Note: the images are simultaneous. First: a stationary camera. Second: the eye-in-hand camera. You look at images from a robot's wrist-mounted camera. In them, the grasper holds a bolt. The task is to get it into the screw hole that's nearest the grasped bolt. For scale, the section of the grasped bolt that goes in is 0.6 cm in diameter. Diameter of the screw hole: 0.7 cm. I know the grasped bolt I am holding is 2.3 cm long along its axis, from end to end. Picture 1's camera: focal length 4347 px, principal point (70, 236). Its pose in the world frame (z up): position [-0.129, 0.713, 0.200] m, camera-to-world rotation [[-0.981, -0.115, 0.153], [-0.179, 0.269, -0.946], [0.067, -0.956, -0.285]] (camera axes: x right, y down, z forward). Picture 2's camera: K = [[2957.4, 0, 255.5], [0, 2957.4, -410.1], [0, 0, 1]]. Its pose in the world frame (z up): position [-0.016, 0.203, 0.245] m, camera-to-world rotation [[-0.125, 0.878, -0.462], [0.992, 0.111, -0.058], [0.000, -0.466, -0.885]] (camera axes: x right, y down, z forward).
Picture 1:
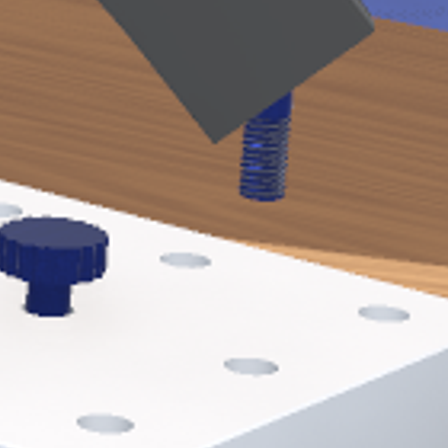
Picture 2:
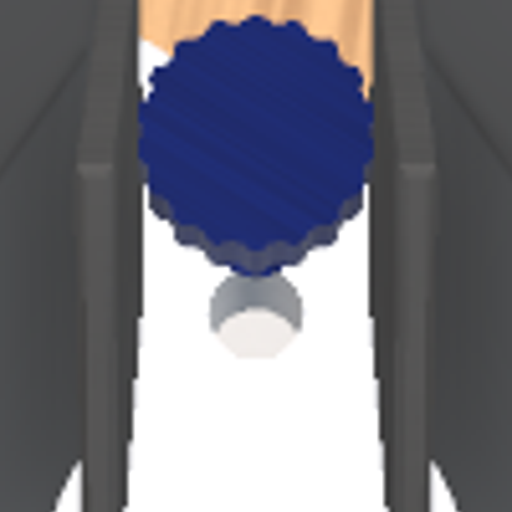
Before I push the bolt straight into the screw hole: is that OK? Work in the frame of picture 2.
Yes. It's lined up and straight, so slide it straight in.
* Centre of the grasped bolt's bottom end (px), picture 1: (261, 195)
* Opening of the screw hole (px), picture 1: (250, 366)
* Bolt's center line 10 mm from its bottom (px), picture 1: (267, 117)
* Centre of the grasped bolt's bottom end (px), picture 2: (256, 235)
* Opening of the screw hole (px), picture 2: (256, 313)
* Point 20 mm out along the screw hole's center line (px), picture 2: (256, 238)
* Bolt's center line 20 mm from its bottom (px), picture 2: (256, 145)
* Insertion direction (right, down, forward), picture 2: [0.00, 0.47, 0.88]
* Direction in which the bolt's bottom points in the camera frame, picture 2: [0.00, 0.46, 0.89]
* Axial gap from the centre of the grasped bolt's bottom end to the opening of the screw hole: 22.4 mm
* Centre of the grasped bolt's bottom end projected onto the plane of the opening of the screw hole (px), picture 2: (256, 319)
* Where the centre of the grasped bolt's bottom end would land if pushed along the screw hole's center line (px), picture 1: (247, 366)
